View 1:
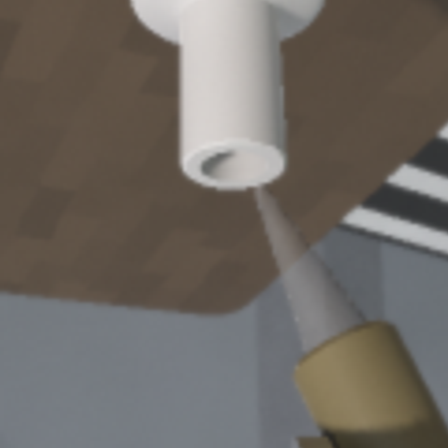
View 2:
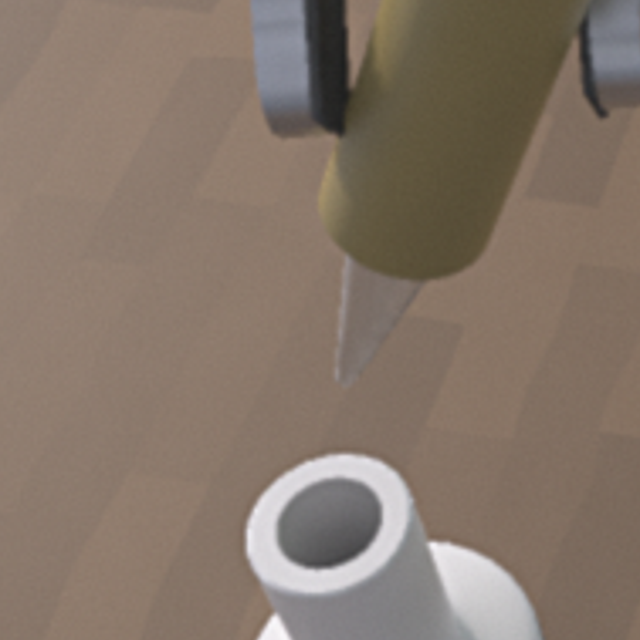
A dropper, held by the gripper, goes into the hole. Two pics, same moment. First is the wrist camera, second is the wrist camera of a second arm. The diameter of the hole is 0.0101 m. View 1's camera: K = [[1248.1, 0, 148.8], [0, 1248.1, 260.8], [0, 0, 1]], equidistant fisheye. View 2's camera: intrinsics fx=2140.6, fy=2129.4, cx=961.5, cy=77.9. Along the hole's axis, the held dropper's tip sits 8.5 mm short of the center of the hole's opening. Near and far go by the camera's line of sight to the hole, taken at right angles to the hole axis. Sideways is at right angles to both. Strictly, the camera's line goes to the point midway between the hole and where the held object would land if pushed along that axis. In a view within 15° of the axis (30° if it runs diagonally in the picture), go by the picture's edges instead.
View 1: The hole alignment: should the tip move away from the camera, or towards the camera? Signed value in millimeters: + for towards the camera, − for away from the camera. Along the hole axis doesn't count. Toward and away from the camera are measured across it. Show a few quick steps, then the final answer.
View 1: tip at x=259, y=188, hole at x=234, y=167
View 2: tip at x=345, y=378, hole at x=329, y=522
Let g be the gap along the axis, d the offset away from view 1's camera, and s the offset to the right in view 1
s ≈ 3.5 mm
In view 1 it looks 3.1 mm out along the axis: 0.9 g + 0.45 d = 3.1
In view 2 it looks 11.9 mm out along the axis: 0.56 g - 0.78 d - 0.26 s = 11.9
Solving: g = 8.6 mm, d = -10.3 mm
=> -10.3

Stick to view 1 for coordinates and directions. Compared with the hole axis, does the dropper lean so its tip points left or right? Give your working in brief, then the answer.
Tip at x=259, y=188
30 mm back along its center line: x=358, y=378
If it were straight, that would be at x=267, y=398
The difference has a component of 92.3 px right
At about 7.68 px/mm, that's 92.3 / 7.68 = 12.0 mm
Its back end leans asin(12.0 / 30) = 24° that way, so its tip points left
=> left

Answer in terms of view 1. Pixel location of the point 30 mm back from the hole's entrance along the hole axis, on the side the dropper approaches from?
x=240, y=360

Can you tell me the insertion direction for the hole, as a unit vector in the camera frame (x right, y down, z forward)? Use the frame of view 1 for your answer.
[0.00, -0.93, 0.38]

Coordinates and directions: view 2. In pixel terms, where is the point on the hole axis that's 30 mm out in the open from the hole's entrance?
x=250, y=340

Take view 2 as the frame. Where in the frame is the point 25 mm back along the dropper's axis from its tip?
x=404, y=218

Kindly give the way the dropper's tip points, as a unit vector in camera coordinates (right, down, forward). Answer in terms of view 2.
[-0.39, 0.66, 0.64]

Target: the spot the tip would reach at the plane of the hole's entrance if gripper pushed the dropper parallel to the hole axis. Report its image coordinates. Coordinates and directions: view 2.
x=364, y=427

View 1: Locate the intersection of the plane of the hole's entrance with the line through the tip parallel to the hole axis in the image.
x=257, y=133

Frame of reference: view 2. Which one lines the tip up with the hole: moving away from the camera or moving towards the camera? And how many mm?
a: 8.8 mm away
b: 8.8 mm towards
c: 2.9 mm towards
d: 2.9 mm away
b

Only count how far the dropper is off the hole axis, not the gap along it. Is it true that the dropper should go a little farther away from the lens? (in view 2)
No
